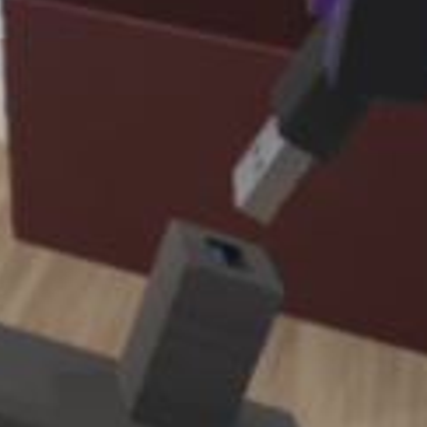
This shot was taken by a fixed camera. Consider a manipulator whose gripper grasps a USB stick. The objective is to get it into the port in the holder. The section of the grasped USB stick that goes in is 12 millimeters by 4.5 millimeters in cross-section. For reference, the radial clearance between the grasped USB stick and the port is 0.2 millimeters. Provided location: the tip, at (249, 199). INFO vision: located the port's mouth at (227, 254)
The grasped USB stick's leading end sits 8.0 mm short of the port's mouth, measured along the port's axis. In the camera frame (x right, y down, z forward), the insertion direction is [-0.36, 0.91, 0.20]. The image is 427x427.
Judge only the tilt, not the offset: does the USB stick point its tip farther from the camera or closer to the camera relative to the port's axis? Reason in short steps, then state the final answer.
If it were straight, the USB stick would be seen about 78° from end-on
It's seen about 71° from end-on
Its tail end leans 78 - 71 = 7° closer to the camera, so its tip points farther from the camera
Final answer: Farther
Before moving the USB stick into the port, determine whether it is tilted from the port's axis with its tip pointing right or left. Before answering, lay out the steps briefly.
Tip at (249, 199)
10 mm back along its center line: (290, 140)
If it were straight, that would be at (275, 129)
The difference has a component of 17.8 px right
At about 7.65 px/mm, that's 17.8 / 7.65 = 2.3 mm
Its tail end leans asin(2.3 / 10) = 13° that way, so its tip points left
Final answer: Left
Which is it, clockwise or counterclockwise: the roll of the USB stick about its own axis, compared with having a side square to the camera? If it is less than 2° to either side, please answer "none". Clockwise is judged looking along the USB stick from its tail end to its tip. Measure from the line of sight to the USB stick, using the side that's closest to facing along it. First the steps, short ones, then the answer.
Across its tip, its midline runs from (234, 191) to (263, 207)
Square to the camera, that would run from (235, 189) to (263, 209)
So it's rolled about 16° counterclockwise
Final answer: Counterclockwise
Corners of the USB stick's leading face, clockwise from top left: (232, 172), (261, 188), (265, 226), (236, 210)
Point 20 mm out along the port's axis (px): (280, 115)
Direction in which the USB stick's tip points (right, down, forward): [-0.56, 0.77, 0.30]
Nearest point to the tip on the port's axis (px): (248, 199)
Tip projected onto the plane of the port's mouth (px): (228, 254)
